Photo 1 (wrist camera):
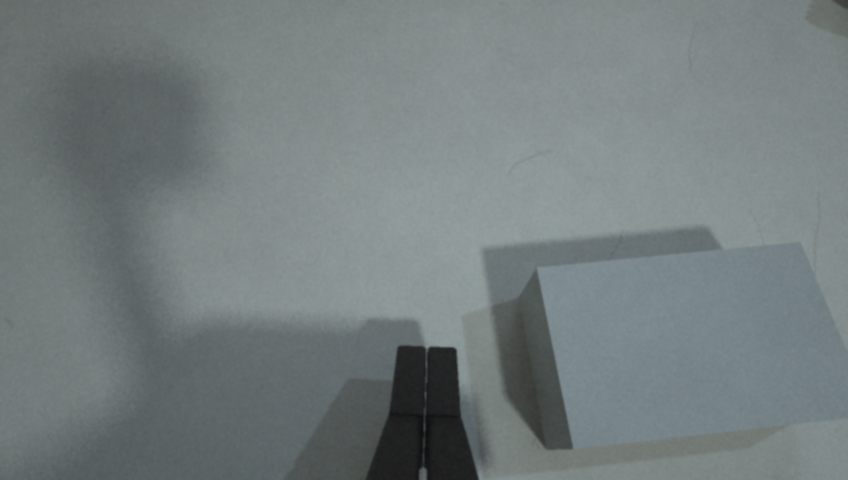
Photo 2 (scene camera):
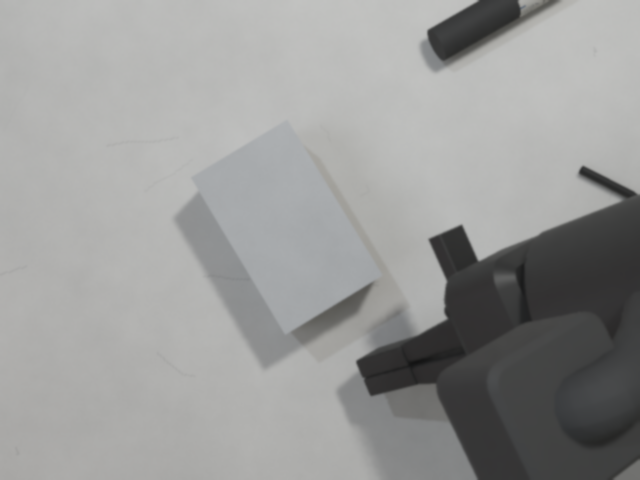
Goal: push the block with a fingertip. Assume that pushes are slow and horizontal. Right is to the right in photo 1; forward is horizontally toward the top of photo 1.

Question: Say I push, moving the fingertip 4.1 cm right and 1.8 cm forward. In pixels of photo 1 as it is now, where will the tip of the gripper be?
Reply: [564, 311]

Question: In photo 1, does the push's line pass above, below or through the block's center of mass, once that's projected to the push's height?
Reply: Above it

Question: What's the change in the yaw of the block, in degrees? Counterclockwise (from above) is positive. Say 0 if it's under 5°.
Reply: -8

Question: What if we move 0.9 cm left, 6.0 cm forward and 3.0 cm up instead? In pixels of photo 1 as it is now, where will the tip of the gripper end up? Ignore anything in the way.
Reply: [392, 133]

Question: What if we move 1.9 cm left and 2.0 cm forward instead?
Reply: [362, 302]
